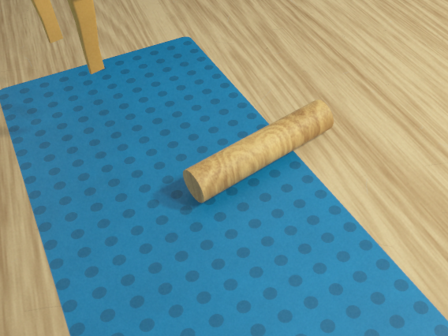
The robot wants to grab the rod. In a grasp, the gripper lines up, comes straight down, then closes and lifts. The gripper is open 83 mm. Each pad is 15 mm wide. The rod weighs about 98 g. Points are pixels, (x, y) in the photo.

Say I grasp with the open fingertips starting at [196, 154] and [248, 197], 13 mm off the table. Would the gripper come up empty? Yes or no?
No
